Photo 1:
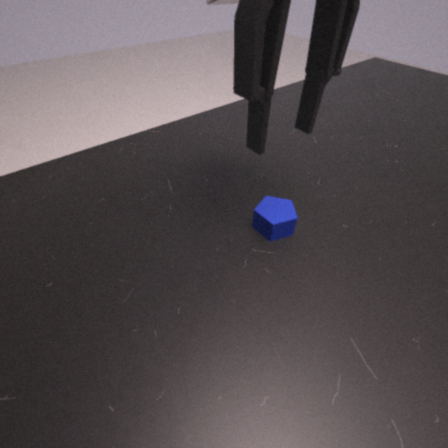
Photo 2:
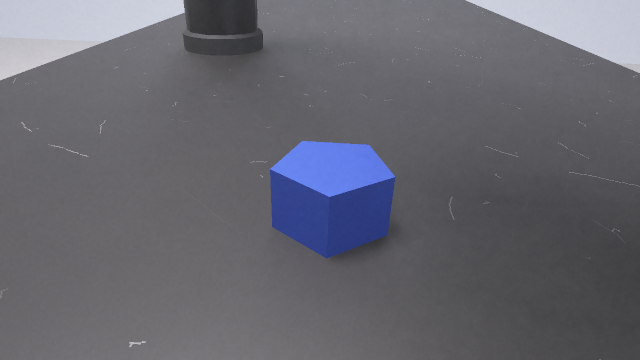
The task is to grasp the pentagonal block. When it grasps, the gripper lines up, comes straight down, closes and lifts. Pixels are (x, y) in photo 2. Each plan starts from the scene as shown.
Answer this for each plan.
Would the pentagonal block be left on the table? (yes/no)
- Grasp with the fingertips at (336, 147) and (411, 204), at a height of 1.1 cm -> yes
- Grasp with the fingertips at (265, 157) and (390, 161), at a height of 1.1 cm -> yes
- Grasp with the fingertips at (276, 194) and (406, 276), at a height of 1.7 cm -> yes
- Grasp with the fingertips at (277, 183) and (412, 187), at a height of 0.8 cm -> no
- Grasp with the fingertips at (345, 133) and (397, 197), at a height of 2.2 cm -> no
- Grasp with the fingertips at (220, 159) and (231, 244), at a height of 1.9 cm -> yes
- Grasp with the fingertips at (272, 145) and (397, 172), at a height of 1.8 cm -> yes
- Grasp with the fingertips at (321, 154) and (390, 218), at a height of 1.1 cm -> no
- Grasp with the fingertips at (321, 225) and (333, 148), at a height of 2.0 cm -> no
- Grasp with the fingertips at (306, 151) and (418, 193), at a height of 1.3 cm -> yes
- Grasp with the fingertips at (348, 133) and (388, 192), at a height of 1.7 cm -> yes
